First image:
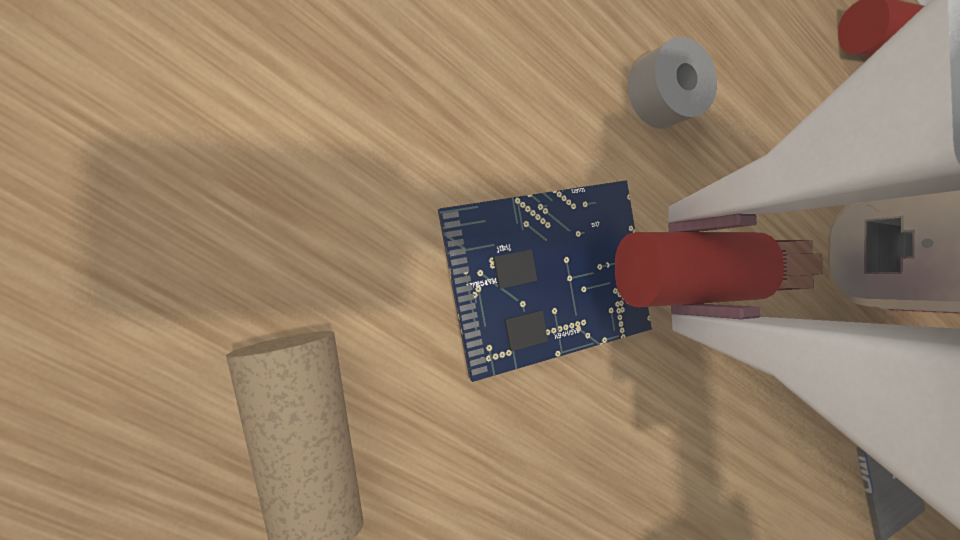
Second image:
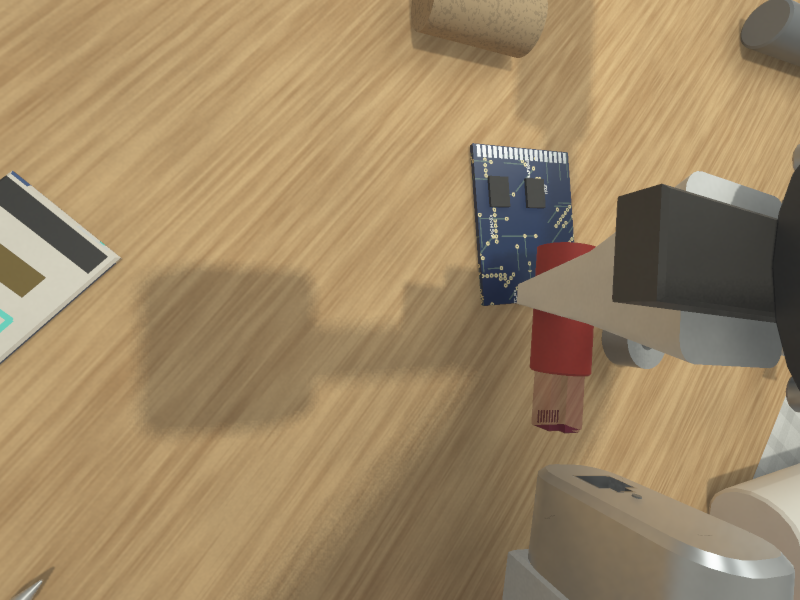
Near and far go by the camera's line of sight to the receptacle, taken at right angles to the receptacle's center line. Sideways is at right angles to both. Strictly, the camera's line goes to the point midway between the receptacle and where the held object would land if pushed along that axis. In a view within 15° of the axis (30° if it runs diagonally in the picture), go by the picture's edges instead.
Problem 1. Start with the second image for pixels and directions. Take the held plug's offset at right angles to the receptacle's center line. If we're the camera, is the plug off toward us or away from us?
away from us

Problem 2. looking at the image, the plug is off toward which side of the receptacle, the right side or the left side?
the left side

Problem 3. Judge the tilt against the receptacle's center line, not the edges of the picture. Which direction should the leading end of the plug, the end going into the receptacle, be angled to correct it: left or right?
left

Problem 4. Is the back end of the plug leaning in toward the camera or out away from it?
toward

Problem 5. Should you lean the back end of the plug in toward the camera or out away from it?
away

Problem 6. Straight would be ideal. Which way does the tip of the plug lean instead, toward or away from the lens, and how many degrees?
Away from the lens, 3.5°
